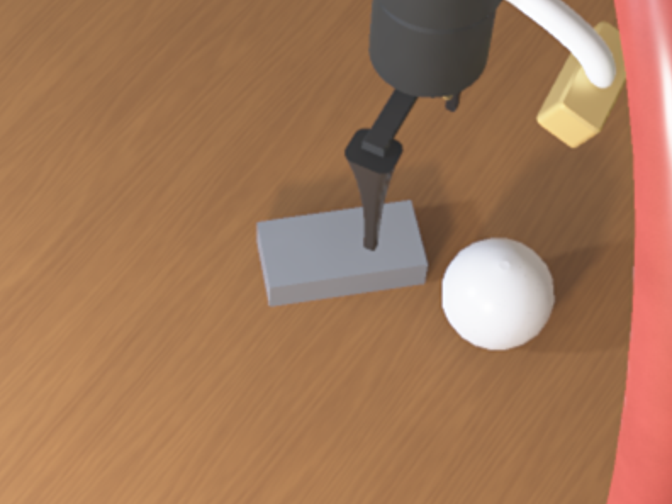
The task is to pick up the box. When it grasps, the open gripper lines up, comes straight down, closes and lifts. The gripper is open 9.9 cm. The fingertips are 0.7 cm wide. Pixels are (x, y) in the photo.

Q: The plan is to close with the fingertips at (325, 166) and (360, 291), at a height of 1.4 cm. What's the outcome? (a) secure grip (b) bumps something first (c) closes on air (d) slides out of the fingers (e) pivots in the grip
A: a
